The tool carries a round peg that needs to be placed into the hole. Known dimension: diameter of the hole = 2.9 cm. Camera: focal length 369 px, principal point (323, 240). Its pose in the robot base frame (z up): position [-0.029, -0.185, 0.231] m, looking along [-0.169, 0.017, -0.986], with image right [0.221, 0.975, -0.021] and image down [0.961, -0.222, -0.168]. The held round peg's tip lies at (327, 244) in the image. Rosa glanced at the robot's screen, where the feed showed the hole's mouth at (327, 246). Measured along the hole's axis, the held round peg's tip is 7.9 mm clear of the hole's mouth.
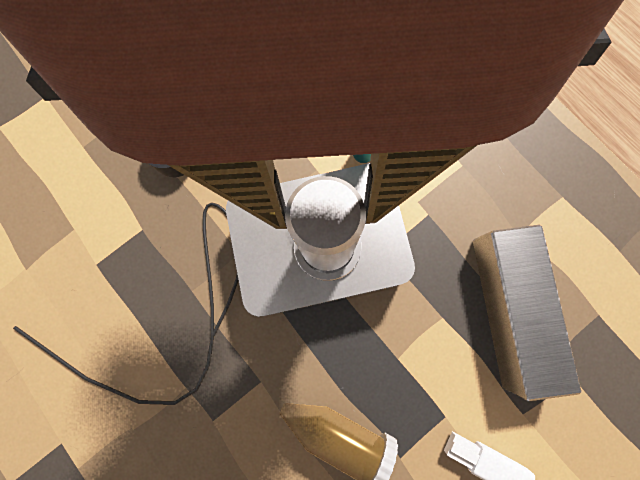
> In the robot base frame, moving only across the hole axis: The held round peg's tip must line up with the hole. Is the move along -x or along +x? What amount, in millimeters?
0.0 mm
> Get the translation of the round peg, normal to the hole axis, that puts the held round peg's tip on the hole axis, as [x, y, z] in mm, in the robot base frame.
[0.0, 0.0, 0.0]
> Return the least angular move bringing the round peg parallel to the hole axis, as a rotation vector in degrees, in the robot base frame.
[0, 0, 0]
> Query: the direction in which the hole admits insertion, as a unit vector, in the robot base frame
[0.00, 0.00, -1.00]
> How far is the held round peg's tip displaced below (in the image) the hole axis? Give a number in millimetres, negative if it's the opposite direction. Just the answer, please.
0.0
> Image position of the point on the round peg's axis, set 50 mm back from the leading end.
(326, 223)
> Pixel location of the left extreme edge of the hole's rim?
(300, 246)
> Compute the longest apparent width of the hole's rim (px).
54 px
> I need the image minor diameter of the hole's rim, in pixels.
53 px
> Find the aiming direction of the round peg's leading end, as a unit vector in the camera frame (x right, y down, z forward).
[0.02, 0.16, 0.99]
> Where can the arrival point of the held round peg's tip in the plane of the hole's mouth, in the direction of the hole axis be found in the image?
(327, 246)
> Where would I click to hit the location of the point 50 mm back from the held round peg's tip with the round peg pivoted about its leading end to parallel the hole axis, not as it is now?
(326, 223)
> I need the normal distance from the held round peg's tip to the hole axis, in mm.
0.1 mm
